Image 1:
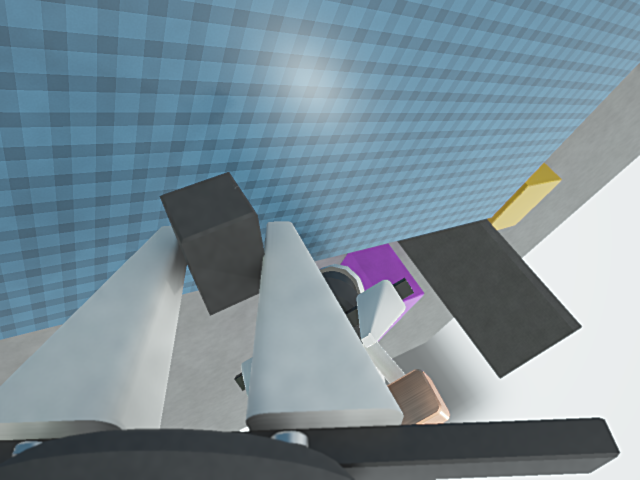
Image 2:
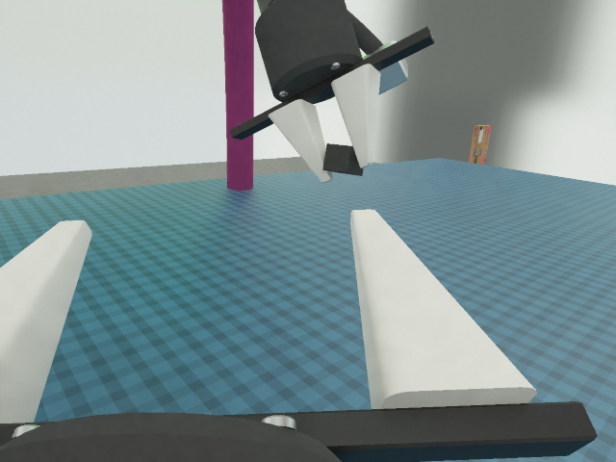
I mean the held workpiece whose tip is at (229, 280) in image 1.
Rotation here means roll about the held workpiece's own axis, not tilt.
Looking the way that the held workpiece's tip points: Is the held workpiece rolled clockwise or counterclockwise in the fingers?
Counterclockwise
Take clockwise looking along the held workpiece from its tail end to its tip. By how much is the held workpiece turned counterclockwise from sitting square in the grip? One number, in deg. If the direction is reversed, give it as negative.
28
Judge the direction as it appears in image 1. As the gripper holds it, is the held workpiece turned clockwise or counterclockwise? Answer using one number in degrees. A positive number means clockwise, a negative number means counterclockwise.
-28
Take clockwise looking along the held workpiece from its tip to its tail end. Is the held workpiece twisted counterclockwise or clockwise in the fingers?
Clockwise
